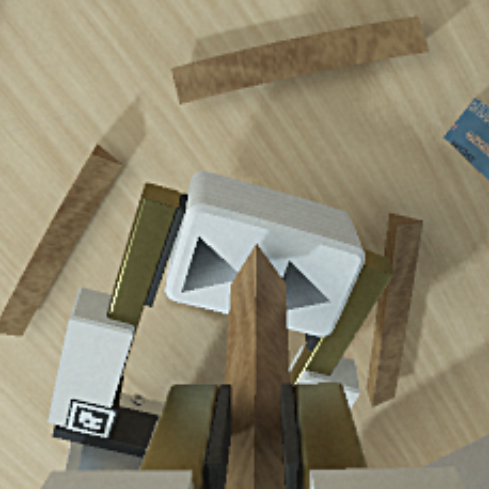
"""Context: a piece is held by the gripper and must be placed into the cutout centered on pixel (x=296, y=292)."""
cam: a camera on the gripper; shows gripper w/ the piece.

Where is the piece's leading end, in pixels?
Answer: (257, 270)
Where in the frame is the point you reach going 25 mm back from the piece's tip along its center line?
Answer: (257, 328)
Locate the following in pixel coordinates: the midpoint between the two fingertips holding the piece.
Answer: (256, 404)
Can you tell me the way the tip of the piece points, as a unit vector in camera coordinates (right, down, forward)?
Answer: [-0.01, -0.71, 0.70]
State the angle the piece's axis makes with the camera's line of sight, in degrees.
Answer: 33.4
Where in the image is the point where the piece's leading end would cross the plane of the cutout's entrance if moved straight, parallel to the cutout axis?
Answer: (256, 262)
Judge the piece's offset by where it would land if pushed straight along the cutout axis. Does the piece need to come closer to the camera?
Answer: No.
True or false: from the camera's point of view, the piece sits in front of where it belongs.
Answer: True
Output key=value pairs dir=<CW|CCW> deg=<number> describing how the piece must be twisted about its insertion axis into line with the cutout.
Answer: dir=CCW deg=9.7
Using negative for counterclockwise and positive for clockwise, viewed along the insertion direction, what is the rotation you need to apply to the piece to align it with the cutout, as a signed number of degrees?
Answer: -9.7°
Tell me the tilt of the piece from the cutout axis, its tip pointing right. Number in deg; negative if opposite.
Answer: 3.9
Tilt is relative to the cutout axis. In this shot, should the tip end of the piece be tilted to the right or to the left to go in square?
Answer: It should be tilted to the left.
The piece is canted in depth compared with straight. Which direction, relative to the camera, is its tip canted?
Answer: Toward the camera
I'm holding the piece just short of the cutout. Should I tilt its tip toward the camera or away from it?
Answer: Away from the camera.
